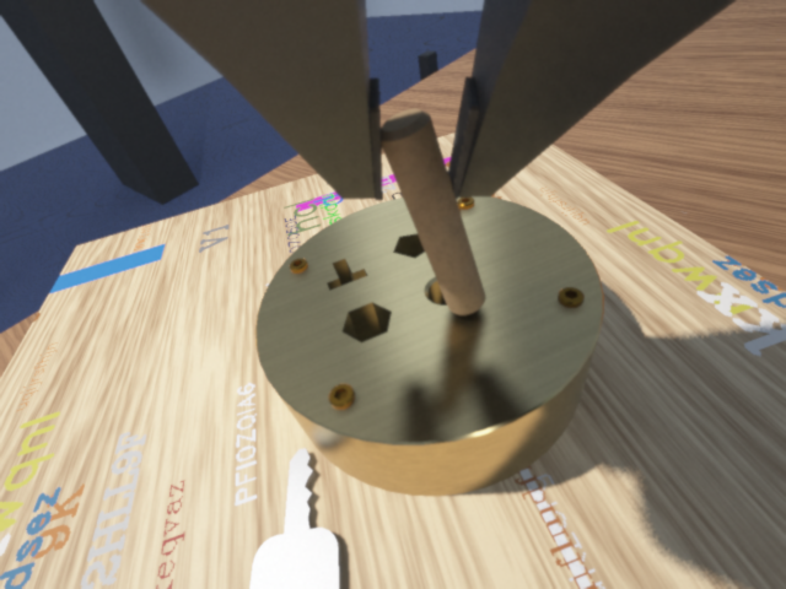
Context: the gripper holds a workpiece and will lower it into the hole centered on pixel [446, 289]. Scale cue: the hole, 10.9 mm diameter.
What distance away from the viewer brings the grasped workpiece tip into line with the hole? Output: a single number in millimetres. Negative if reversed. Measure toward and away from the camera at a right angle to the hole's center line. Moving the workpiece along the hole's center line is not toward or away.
7.8
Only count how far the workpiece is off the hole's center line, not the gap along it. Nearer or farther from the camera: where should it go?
farther
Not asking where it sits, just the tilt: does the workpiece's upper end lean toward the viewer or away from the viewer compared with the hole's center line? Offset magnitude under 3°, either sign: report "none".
none
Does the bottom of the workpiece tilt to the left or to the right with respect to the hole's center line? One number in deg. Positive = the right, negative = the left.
11
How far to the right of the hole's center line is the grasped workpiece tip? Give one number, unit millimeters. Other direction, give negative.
5.1
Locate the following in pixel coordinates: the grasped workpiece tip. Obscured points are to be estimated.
[467, 302]
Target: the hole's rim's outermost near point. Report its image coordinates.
[447, 302]
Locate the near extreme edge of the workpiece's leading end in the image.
[468, 313]
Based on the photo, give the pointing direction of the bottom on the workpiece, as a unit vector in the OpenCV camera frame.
[0.36, 0.67, 0.65]
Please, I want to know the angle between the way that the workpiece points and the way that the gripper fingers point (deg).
30
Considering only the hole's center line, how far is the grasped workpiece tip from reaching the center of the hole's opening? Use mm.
1.9 mm
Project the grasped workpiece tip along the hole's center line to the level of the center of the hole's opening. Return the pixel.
[467, 307]
